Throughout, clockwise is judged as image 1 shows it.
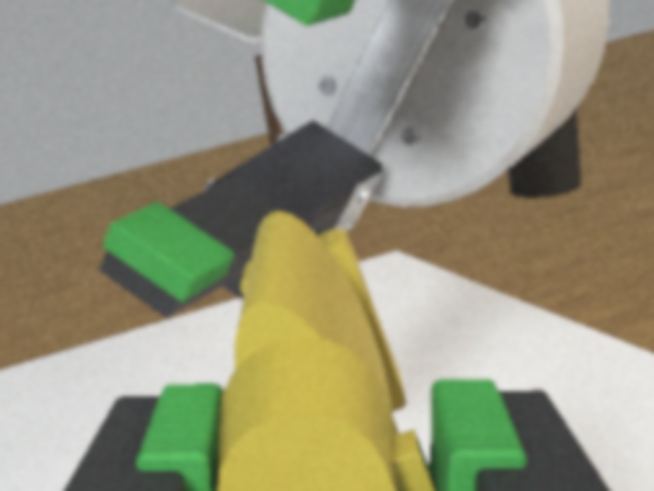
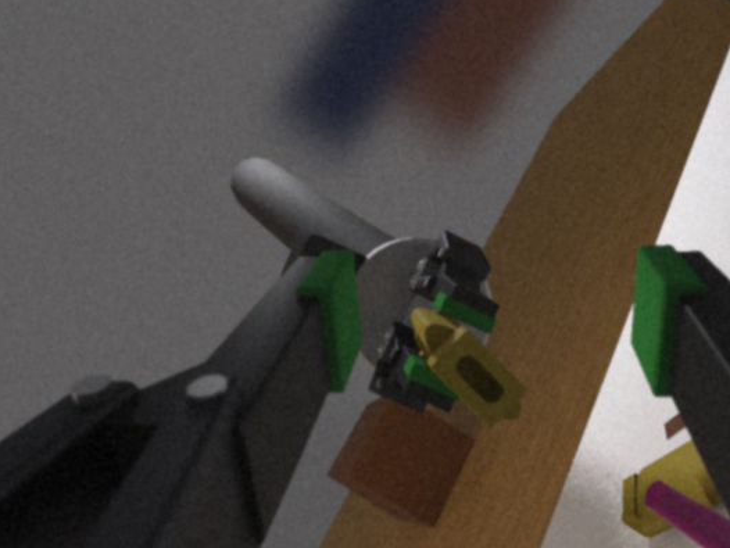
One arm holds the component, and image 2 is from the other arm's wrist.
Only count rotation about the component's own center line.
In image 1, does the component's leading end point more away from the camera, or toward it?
away

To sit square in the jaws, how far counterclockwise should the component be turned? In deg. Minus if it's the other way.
-19.6
